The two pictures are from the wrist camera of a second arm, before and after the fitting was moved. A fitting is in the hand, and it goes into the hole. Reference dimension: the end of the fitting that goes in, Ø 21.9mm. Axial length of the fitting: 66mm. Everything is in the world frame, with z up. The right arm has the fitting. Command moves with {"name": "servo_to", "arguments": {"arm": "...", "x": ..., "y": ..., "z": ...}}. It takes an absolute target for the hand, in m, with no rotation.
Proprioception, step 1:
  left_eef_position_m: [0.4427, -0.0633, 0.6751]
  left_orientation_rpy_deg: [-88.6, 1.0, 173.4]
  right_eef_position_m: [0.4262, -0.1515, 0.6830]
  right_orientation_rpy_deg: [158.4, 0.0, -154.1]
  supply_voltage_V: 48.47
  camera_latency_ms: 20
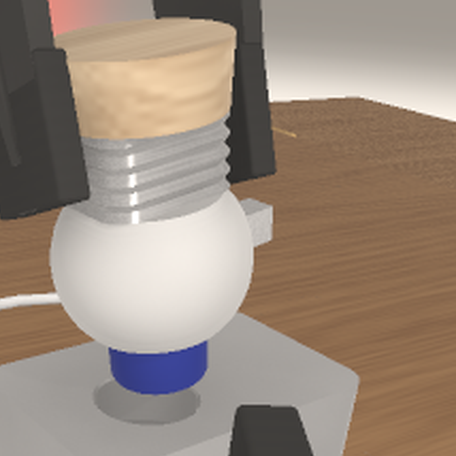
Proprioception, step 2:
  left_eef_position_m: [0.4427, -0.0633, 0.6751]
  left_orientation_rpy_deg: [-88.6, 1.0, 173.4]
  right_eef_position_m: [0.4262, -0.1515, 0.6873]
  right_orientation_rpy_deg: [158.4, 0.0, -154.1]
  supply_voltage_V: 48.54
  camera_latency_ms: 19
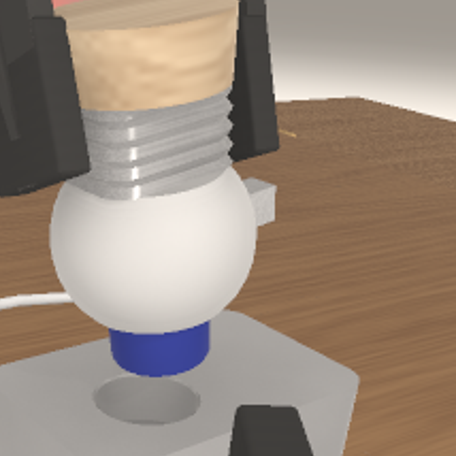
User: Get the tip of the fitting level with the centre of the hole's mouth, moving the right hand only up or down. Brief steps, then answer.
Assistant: Now at [0.4262, -0.1515, 0.6873]
Move by [0.0000, 0.0000, -0.0107]
x: 0.4262 + 0.0000 = 0.4262
y: -0.1515 + 0.0000 = -0.1515
z: 0.6873 - 0.0107 = 0.6766
Answer: {"name": "servo_to", "arguments": {"arm": "right", "x": 0.4262, "y": -0.1515, "z": 0.6766}}

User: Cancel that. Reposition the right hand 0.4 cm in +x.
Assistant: {"name": "servo_to", "arguments": {"arm": "right", "x": 0.4302, "y": -0.1515, "z": 0.6873}}

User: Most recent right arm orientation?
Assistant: [158.4, 0.0, -154.1]
